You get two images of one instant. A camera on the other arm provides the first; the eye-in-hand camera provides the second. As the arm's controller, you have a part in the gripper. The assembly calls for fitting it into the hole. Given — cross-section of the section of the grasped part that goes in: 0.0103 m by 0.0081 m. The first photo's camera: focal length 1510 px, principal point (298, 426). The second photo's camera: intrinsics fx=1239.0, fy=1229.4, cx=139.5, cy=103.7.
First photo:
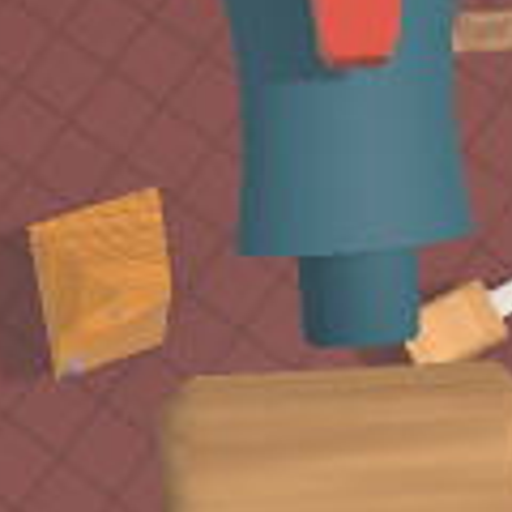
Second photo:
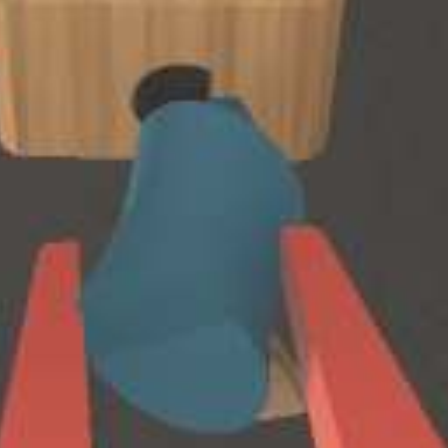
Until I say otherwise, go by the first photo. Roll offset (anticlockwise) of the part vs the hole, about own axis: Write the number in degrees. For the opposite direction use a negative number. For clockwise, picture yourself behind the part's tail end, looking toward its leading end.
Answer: 30

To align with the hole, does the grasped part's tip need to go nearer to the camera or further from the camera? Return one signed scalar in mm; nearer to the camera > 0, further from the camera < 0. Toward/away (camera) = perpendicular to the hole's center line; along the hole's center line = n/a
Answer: 6.0

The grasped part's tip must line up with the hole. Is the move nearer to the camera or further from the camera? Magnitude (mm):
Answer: Nearer, 6.0 mm

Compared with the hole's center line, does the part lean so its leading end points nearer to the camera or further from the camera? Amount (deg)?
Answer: Further, 12°

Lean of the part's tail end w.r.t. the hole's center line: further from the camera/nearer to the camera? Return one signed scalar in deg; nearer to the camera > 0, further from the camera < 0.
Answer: 12

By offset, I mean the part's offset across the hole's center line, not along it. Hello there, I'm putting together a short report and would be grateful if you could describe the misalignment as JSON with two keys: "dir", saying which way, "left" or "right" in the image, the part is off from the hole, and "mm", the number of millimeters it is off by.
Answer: {"dir": "right", "mm": 1.0}

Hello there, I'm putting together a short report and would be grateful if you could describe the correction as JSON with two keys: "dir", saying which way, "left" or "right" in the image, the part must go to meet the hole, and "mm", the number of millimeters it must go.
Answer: {"dir": "left", "mm": 1.0}

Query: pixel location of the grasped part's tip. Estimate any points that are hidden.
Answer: (361, 337)

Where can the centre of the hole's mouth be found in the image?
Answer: (351, 369)

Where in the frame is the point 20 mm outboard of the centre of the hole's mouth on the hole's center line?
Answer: (338, 127)

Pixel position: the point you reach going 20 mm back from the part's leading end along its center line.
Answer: (348, 102)

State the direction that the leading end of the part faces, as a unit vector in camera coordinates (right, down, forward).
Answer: [0.06, 0.97, 0.23]

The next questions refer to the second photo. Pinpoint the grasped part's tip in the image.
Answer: (234, 131)

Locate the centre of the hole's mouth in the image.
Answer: (181, 102)

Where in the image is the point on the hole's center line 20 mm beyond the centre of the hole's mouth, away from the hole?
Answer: (180, 233)

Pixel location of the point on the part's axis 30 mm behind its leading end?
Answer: (177, 336)

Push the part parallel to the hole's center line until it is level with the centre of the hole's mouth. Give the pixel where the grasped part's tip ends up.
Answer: (233, 114)

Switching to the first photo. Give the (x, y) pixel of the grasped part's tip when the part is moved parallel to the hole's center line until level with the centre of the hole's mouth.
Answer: (363, 369)
